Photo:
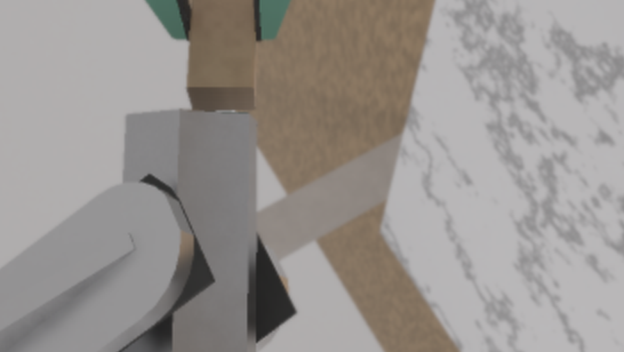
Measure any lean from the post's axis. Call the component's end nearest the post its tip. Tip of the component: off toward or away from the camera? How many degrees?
Toward, 13°
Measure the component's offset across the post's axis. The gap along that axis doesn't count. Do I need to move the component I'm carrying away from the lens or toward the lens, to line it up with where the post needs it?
I need to move it away from the lens.
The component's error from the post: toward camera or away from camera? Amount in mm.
Toward camera, 1.8 mm.
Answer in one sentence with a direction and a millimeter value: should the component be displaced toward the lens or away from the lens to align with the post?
It should be displaced 1.8 mm away from the lens.
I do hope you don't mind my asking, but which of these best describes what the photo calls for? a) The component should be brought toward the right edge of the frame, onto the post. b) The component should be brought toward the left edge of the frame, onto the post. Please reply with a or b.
a
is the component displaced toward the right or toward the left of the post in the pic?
toward the left
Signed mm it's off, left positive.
5.1 mm
